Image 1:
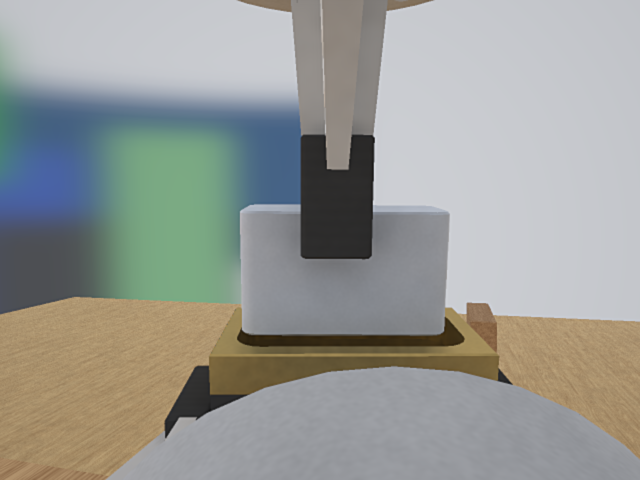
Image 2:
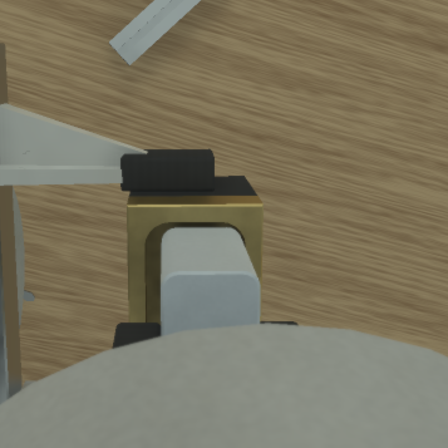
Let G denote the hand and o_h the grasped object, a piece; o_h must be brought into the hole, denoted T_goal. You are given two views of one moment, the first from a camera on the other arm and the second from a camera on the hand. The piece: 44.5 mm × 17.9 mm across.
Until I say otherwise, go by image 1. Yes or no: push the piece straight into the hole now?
Yes. It's lined up and straight, so slide it straight in.
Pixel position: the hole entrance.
(348, 327)
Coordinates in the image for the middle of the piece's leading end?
(341, 322)
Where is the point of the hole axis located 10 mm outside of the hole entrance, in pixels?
(349, 285)
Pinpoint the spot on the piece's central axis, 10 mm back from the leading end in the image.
(342, 280)
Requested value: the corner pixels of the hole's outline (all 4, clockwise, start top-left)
(248, 311), (441, 311), (472, 346), (232, 346)
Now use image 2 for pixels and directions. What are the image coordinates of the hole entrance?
(195, 325)
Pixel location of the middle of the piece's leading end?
(201, 320)
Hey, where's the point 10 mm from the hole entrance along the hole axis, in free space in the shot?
(197, 347)
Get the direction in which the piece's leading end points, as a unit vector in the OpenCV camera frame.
[0.00, -0.16, 0.99]
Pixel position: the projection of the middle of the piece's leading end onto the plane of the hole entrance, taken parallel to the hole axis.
(200, 319)
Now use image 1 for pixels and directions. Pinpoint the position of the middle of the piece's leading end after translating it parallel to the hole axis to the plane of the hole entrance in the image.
(341, 325)
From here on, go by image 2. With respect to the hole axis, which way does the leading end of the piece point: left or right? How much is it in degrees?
0°
